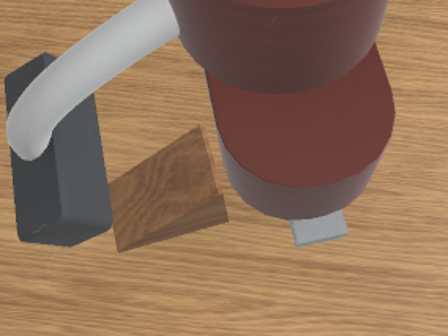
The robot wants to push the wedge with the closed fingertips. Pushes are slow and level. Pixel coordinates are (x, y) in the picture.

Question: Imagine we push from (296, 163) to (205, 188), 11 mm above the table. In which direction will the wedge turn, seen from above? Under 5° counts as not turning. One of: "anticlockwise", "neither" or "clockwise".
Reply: neither
